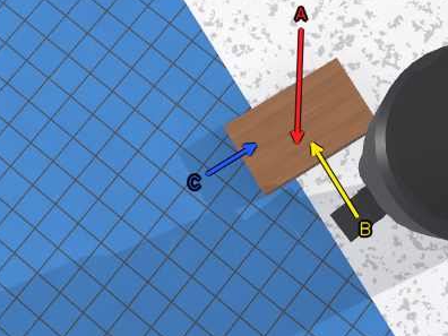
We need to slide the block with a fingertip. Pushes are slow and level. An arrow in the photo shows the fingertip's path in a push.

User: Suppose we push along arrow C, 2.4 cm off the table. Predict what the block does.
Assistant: It slides along with almost no turn.
